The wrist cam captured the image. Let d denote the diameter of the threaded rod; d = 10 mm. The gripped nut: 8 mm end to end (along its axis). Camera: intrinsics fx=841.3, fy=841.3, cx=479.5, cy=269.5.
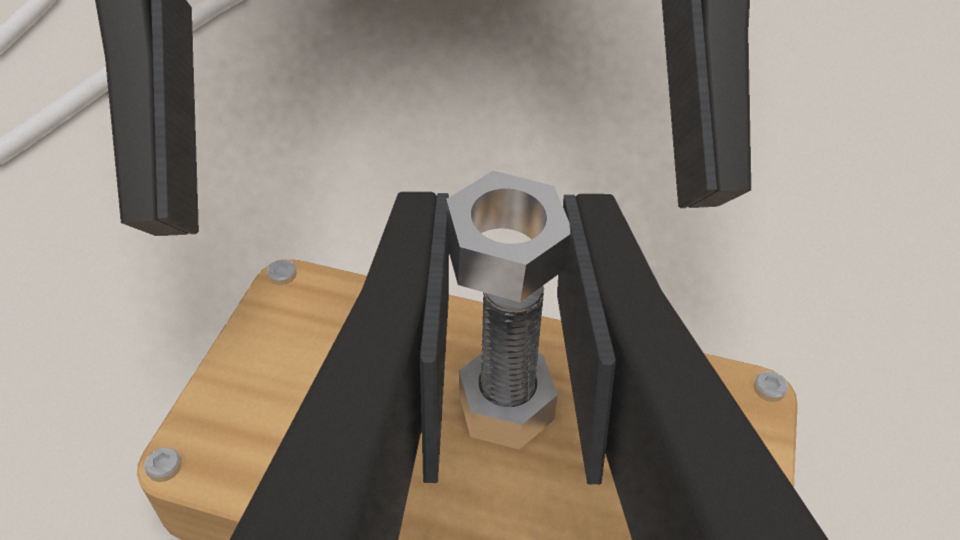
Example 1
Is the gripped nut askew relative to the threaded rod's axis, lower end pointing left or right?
Left
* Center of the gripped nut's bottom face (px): x=503, y=255
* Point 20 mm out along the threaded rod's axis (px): x=519, y=192
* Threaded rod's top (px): x=513, y=286
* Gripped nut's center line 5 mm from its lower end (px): x=506, y=232
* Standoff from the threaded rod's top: 9.6 mm
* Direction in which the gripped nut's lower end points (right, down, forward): [-0.06, 0.64, 0.76]
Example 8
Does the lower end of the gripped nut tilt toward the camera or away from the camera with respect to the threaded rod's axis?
Away
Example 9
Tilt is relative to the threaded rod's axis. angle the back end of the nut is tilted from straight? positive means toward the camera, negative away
+2°
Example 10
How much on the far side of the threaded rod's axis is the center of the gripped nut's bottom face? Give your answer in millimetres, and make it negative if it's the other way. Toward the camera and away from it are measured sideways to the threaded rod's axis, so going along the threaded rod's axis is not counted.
-2.4
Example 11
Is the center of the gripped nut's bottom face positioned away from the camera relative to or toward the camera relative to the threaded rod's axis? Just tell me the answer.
Toward
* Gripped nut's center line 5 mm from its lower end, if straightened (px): x=505, y=231
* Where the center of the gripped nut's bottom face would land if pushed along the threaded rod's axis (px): x=501, y=297
